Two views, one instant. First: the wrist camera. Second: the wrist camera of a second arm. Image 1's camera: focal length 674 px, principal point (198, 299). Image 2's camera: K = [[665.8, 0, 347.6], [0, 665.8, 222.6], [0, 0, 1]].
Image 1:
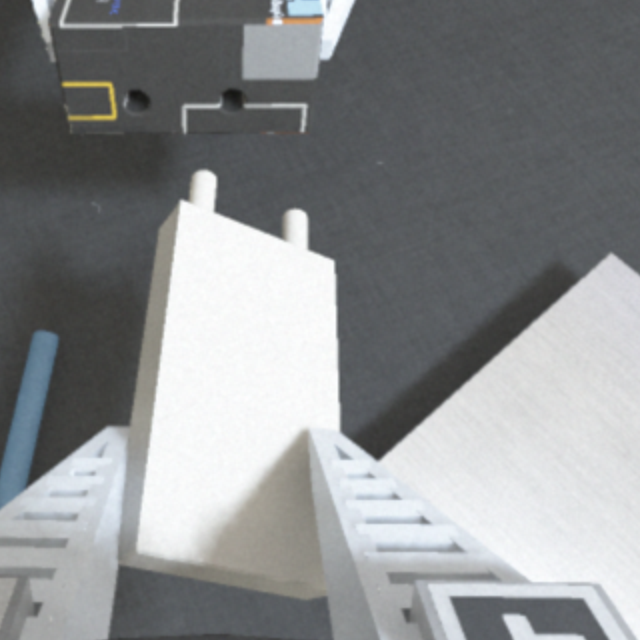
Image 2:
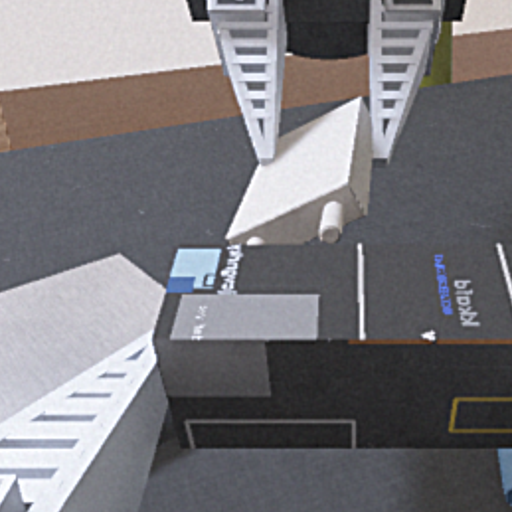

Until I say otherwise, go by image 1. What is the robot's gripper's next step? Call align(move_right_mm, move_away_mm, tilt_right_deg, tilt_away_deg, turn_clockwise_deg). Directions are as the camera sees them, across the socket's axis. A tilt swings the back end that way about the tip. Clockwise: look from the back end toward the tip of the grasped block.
align(-14.4, -6.3, 4, -9, -29)
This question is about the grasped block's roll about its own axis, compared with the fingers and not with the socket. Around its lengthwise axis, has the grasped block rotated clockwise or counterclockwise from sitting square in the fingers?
Clockwise
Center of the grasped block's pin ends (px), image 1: (250, 196)
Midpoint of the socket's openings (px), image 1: (184, 102)
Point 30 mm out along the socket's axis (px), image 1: (178, 186)
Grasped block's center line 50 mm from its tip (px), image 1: (238, 426)
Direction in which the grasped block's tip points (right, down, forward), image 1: [0.08, -0.84, 0.54]
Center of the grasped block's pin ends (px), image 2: (287, 254)
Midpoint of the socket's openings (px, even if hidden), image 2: (353, 317)
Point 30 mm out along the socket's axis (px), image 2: (352, 218)
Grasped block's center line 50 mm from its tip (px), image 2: (313, 163)
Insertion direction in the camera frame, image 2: [0.00, 0.62, -0.78]
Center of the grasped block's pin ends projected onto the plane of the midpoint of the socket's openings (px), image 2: (278, 340)
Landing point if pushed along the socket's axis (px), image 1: (247, 126)
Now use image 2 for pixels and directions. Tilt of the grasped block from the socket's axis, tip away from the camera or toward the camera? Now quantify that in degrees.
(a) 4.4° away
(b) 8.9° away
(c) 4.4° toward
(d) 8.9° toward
d
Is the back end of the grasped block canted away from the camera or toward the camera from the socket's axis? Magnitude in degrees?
Away, 8.9°
